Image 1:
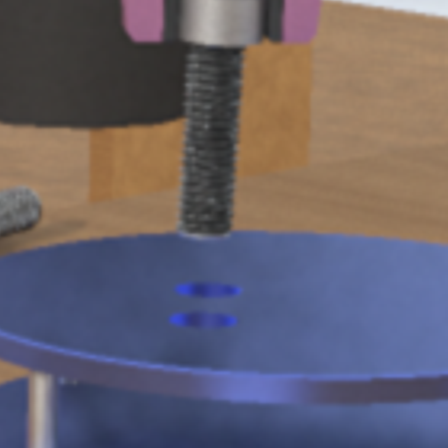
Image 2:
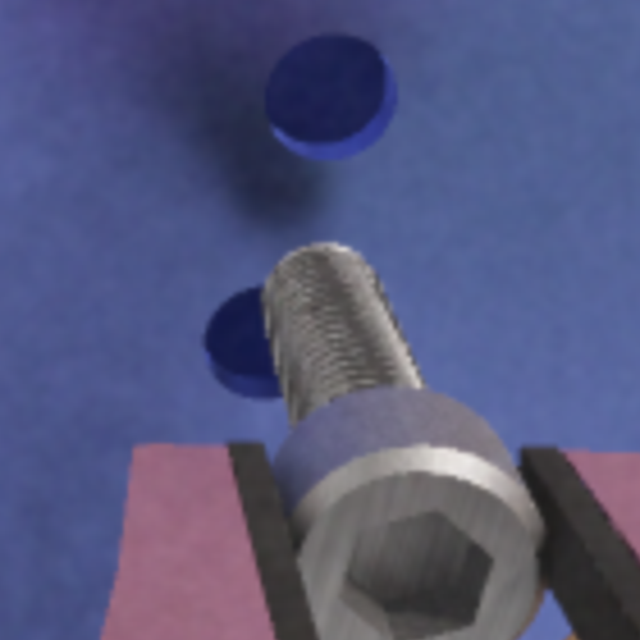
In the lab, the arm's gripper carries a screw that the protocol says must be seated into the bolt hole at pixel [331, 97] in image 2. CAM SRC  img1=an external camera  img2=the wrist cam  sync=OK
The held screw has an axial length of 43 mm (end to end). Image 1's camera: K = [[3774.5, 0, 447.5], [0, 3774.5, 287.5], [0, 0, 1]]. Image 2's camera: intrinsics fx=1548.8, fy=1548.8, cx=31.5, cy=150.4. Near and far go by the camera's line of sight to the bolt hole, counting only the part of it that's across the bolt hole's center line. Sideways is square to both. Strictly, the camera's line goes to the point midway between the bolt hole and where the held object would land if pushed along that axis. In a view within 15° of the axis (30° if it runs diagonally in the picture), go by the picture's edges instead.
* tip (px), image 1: (204, 233)
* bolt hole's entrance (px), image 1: (203, 320)
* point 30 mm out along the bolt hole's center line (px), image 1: (208, 142)
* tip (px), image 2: (321, 296)
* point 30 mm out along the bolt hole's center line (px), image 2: (404, 218)
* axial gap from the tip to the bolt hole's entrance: 12 mm
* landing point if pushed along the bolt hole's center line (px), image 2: (299, 243)
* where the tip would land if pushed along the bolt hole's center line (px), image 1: (202, 302)
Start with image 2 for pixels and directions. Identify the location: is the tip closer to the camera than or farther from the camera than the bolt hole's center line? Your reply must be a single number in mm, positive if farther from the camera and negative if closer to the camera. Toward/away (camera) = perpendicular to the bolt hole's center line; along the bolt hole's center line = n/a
11
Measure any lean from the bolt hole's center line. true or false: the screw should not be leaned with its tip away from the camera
true
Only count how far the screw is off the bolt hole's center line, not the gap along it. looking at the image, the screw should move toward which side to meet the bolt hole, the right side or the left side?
the right side
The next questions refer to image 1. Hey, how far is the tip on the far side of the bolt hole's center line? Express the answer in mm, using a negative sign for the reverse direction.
14
